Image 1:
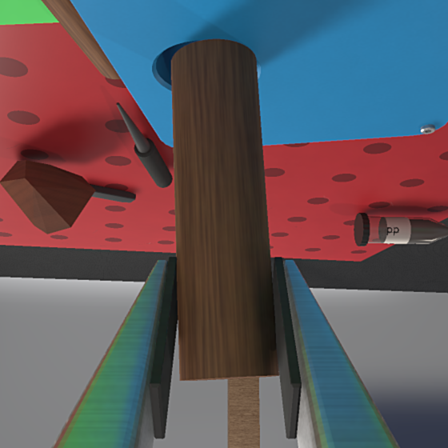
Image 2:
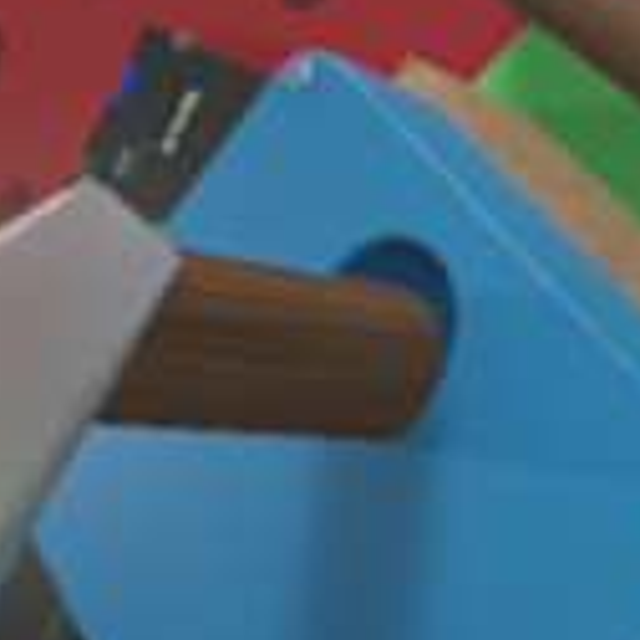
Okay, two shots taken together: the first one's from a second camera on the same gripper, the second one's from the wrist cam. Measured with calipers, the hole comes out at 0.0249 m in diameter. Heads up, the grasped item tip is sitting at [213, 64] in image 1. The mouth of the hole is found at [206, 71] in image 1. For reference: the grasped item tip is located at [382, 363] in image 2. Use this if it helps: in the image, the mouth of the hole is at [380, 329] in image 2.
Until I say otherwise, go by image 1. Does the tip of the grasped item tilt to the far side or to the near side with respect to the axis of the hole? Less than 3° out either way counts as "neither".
neither
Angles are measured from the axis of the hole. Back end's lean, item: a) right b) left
a
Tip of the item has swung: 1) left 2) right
1
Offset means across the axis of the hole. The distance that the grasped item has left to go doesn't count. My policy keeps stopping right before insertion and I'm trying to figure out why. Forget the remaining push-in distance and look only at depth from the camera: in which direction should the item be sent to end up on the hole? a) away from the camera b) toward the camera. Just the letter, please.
a
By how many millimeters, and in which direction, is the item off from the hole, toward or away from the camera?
5 mm toward the camera
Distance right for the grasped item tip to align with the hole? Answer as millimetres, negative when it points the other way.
-2
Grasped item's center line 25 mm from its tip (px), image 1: [218, 161]
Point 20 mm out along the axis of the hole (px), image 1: [205, 147]
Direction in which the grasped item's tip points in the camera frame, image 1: [-0.05, -0.96, 0.27]
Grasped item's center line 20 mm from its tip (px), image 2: [277, 350]
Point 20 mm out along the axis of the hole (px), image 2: [281, 307]
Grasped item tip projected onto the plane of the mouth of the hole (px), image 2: [385, 364]
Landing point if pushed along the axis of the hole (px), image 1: [213, 61]
